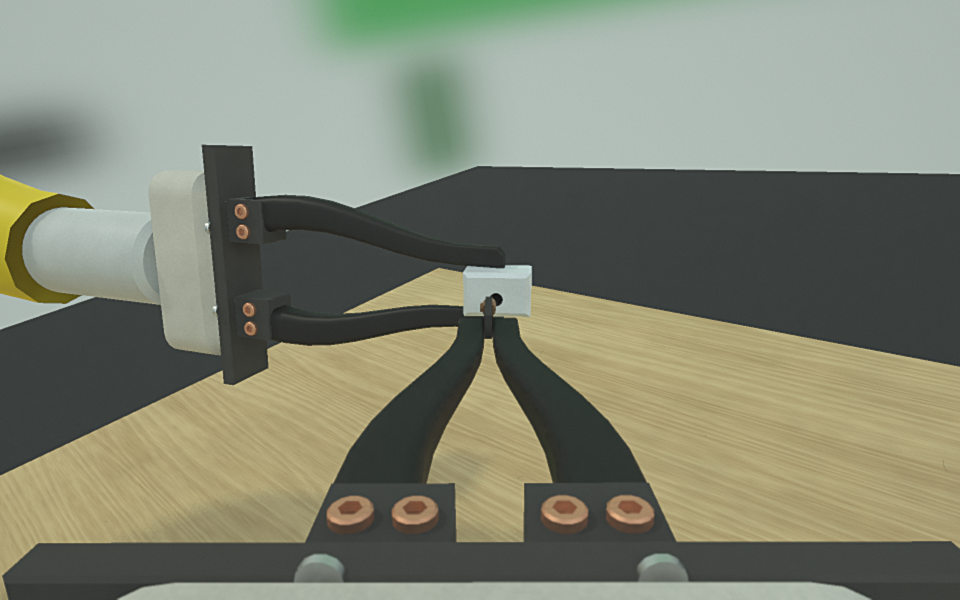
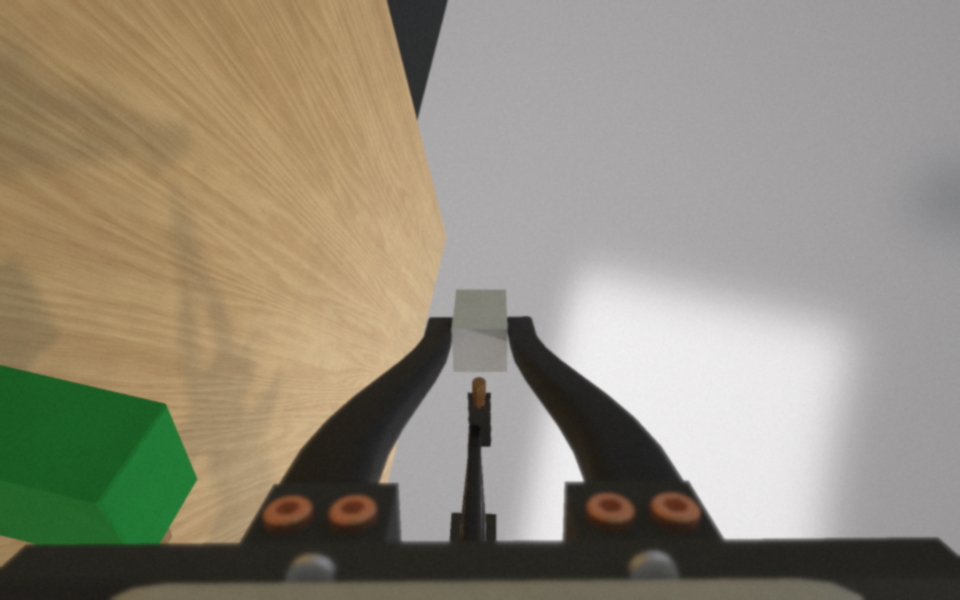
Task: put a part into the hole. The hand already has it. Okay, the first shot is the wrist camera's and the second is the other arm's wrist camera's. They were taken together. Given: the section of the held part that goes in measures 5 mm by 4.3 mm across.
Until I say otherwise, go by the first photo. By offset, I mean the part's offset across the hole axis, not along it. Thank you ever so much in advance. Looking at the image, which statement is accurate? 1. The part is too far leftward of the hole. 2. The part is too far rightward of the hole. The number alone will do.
1
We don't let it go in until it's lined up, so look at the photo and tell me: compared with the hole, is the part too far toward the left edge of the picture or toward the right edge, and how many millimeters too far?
Toward the left edge, 1.6 mm
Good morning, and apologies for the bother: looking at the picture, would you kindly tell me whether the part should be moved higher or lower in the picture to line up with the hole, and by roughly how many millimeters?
Lower, by 0.6 mm
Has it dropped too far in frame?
No
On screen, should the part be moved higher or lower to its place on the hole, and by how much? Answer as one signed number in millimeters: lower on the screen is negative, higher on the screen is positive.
-0.6 mm
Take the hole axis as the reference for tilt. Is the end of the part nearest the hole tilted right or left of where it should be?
left
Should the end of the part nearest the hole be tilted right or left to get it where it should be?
right
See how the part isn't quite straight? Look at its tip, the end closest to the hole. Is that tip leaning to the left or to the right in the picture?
Left
